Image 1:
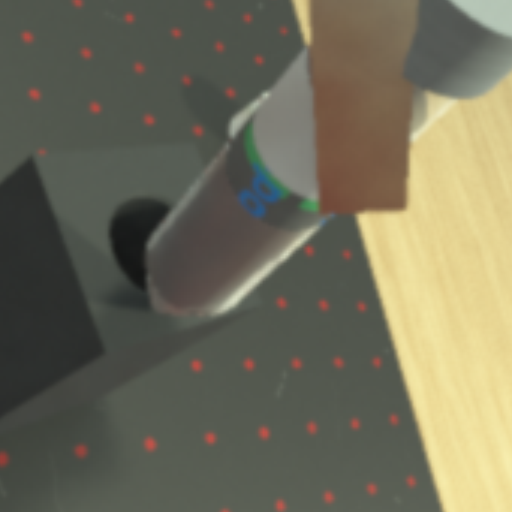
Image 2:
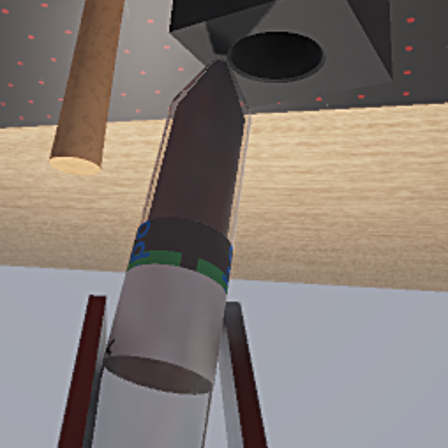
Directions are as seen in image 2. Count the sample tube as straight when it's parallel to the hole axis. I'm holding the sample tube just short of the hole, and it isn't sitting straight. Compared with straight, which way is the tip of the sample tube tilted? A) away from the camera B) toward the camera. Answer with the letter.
A

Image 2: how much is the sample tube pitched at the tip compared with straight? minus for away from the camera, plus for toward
-16°

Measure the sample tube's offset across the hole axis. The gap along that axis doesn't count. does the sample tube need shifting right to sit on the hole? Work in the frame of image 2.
yes

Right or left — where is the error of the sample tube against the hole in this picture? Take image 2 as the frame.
Left

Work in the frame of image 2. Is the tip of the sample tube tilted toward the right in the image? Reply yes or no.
yes
